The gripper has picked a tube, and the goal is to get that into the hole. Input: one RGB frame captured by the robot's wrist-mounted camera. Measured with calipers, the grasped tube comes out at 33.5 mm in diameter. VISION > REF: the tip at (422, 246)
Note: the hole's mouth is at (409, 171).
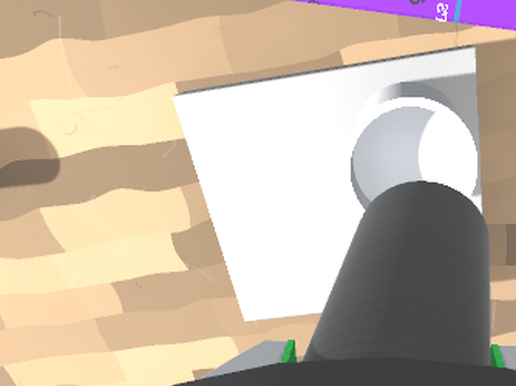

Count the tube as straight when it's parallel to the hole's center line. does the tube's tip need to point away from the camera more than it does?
yes

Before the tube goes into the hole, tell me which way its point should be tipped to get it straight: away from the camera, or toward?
Away

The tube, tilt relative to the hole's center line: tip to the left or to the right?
Right

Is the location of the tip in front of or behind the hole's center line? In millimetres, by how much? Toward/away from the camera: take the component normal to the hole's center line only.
8.6 mm behind

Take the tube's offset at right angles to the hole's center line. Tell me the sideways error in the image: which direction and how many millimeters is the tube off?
Right, 1.9 mm

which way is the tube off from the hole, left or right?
right
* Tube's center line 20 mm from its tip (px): (413, 288)
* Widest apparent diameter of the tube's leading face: 133 px
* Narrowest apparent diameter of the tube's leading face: 120 px
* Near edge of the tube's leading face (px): (416, 180)
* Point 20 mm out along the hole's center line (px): (410, 190)

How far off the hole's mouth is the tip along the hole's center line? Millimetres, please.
Unclear from nearly end-on: roughly 29 to 48 mm. A side view would help.
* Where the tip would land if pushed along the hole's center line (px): (417, 199)
